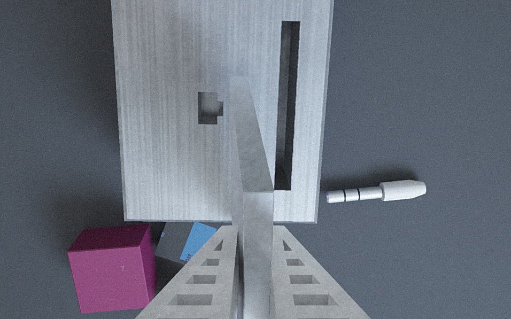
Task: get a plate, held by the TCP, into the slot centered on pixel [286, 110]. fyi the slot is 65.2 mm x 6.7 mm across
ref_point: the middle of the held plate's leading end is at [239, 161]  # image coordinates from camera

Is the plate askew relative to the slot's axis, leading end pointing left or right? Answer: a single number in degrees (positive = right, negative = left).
-3

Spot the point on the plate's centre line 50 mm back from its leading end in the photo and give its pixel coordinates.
[249, 249]

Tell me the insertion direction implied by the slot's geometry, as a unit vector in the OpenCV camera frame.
[-0.03, -0.29, 0.96]

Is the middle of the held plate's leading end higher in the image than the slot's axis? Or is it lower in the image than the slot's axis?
lower

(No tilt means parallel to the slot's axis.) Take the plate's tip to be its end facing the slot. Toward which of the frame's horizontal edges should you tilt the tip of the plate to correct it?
Toward the bottom edge

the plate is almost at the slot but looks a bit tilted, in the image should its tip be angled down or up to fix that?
its tip should be angled down.

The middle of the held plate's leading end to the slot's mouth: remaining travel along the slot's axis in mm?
Unclear when looking along the axis: about 0 to 17 mm. A look from the side would settle it.

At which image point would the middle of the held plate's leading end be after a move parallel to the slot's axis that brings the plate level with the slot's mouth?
[239, 153]

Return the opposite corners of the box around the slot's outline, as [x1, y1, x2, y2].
[274, 20, 300, 190]

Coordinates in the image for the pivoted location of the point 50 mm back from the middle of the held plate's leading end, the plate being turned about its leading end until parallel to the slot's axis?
[239, 217]

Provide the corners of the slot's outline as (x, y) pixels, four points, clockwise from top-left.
[281, 20], [300, 21], [290, 190], [274, 190]

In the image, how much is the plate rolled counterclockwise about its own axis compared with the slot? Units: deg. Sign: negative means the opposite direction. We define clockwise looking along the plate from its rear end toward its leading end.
2

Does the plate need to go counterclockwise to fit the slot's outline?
No

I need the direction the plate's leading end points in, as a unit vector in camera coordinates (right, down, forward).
[-0.08, -0.47, 0.88]

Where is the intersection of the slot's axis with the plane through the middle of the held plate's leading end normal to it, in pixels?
[289, 115]
